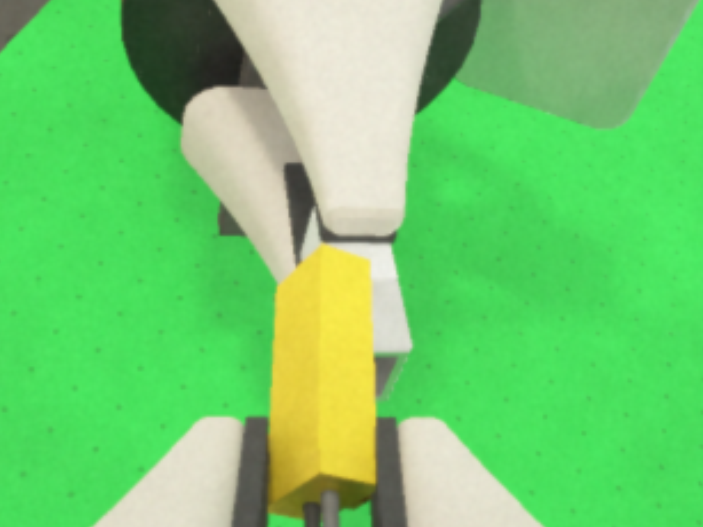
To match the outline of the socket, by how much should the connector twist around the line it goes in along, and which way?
Anticlockwise, 19°.

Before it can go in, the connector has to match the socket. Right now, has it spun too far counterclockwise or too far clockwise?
clockwise

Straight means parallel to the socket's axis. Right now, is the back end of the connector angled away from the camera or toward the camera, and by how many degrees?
Away from the camera, 3 degrees

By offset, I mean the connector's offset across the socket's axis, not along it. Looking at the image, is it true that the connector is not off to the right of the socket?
Yes

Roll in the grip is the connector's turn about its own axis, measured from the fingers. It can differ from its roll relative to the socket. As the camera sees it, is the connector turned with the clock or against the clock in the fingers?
with

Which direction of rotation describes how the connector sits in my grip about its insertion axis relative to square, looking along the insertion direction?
Clockwise

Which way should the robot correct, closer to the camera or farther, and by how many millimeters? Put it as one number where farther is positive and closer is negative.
+24.0 mm

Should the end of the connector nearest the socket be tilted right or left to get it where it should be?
left

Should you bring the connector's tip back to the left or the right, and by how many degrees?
The left, 8°

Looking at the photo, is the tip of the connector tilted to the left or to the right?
To the right.
